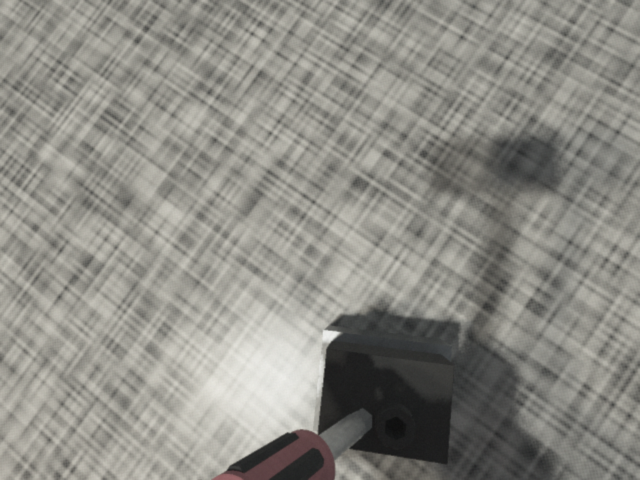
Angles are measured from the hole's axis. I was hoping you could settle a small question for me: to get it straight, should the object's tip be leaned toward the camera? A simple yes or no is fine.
Yes
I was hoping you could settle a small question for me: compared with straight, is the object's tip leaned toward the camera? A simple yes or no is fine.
No
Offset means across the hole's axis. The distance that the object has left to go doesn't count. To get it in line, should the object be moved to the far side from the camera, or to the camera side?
To the far side from the camera, 5.0 mm.
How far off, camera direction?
5.0 mm too close to the camera.
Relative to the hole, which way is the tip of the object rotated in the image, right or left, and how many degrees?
Right, 21 degrees
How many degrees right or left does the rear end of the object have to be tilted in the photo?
21° right.
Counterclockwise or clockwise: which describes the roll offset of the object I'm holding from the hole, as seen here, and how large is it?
Counterclockwise, 5°.
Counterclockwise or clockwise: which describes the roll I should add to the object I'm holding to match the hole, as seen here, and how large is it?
Clockwise, 5°.
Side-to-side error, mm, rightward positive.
-13.1 mm
